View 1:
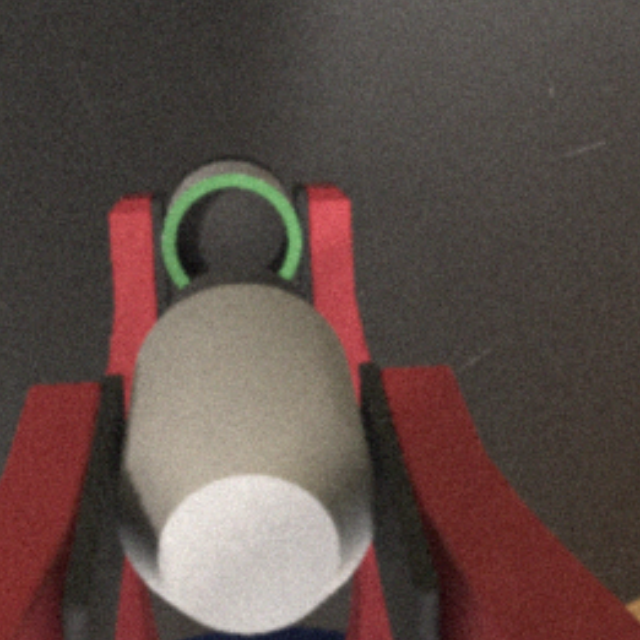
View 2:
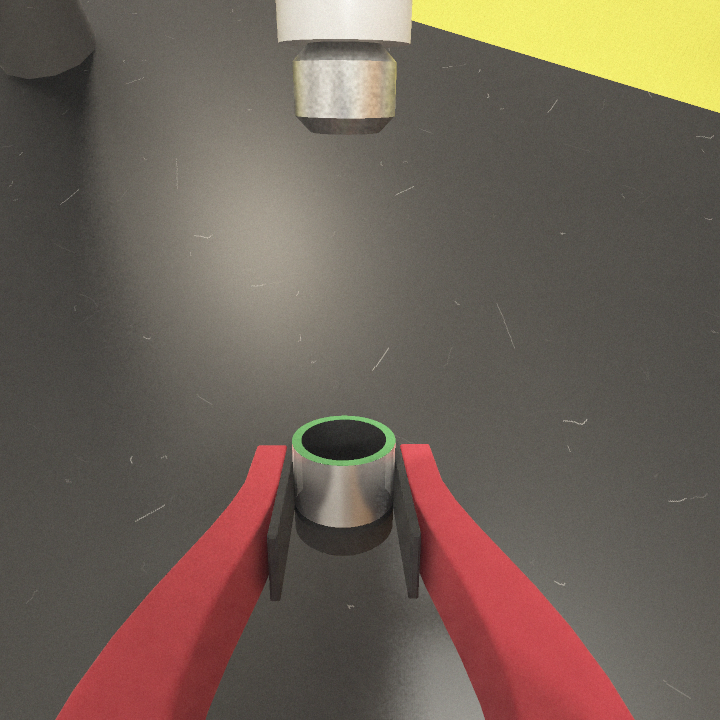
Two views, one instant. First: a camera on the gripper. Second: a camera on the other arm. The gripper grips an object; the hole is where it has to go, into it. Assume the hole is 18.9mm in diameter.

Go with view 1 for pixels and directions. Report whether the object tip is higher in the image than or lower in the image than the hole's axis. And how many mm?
Higher, 2.8 mm
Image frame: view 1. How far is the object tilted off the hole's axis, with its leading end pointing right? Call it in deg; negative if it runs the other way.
-0.1
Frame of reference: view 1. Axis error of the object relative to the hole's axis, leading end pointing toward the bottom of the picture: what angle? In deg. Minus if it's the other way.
-8.1
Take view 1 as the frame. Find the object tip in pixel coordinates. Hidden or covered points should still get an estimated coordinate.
x=239, y=330
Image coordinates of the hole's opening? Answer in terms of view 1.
x=231, y=242
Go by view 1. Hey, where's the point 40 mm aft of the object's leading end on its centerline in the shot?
x=247, y=521
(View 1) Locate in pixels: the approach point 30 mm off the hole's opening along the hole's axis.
x=233, y=286
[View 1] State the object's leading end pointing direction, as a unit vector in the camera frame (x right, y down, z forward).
[-0.05, -0.28, 0.96]
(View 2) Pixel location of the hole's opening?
x=343, y=438
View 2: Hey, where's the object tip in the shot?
x=345, y=131
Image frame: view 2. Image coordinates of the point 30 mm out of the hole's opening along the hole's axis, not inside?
x=343, y=307
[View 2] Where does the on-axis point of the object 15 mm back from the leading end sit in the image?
x=344, y=37
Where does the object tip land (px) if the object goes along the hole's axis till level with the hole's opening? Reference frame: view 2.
x=345, y=432
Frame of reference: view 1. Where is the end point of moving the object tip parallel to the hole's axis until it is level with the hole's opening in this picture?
x=233, y=226
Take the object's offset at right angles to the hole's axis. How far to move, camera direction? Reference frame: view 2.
2.8 mm toward the camera.
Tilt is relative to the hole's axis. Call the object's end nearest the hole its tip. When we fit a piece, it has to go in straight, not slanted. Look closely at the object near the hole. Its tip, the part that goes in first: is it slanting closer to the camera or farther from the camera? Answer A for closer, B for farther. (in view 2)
B
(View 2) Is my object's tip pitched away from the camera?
Yes.
